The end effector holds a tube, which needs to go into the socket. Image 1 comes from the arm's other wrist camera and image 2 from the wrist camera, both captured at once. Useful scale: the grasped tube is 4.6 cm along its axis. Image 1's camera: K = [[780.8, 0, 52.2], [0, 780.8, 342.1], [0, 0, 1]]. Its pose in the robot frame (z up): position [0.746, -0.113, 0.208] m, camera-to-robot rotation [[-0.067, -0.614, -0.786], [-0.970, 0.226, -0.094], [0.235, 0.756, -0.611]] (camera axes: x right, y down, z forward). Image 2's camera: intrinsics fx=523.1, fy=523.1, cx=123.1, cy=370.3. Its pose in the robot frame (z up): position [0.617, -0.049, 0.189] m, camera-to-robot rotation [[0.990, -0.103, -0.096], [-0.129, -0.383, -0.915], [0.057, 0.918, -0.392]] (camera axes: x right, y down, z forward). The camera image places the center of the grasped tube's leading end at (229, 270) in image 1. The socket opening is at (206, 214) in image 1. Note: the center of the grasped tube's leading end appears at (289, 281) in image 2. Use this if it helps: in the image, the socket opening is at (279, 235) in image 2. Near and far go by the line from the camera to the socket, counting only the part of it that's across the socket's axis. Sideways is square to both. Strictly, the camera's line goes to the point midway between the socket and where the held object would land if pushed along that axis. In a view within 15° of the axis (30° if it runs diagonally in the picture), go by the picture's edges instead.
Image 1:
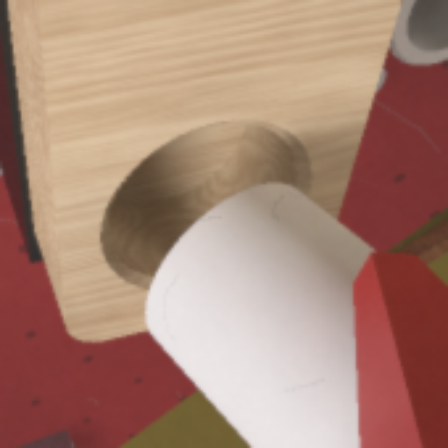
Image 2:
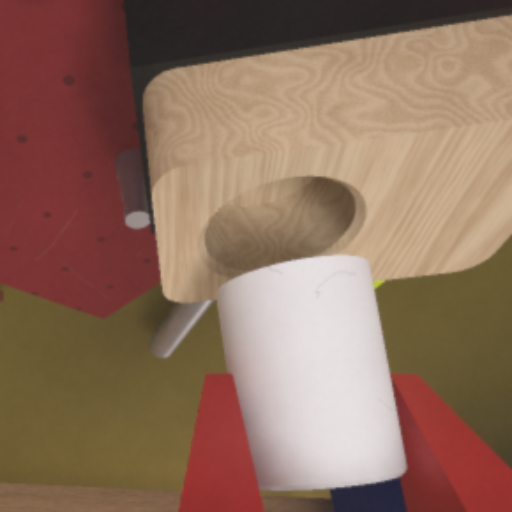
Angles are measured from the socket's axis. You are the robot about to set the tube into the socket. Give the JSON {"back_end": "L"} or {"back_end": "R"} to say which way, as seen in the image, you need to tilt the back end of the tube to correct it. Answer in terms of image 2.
{"back_end": "R"}
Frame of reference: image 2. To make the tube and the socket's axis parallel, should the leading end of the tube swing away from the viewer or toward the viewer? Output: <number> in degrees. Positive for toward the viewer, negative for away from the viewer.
-16
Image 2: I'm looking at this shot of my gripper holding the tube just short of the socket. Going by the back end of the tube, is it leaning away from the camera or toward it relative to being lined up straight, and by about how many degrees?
Away from the camera, 16°
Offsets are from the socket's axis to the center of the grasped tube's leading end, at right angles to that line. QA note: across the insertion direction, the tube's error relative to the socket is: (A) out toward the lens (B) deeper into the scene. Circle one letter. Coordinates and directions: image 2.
A
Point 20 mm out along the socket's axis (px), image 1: (248, 292)
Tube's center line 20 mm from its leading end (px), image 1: (308, 345)
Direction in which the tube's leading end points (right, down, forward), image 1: [-0.49, -0.64, 0.58]
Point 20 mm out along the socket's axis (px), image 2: (294, 306)
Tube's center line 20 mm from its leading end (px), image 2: (303, 365)
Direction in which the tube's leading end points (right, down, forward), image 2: [-0.12, -0.98, 0.12]
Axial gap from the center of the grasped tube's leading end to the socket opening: 14 mm
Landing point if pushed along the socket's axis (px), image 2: (279, 233)
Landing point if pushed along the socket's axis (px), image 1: (200, 216)
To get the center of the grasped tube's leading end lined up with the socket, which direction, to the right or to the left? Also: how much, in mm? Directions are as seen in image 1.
1 mm right
